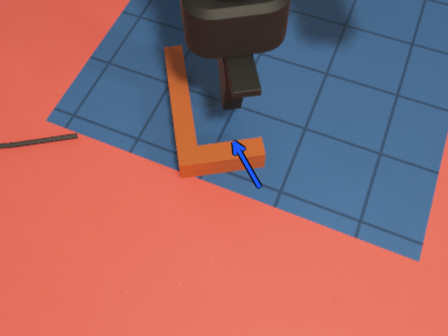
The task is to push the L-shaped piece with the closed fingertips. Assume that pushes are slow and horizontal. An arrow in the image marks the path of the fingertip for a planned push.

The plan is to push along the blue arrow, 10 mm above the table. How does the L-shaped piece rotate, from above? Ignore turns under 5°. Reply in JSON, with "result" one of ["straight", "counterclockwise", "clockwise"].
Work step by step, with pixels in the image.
The push goes from (259, 186) to (234, 143).
In the image, it goes mostly up.
The center of mass is at (195, 121).
The push's line passes right of the center of mass.
Pushing up, right of the center of mass, turns it counterclockwise.
Answer: {"result": "counterclockwise"}
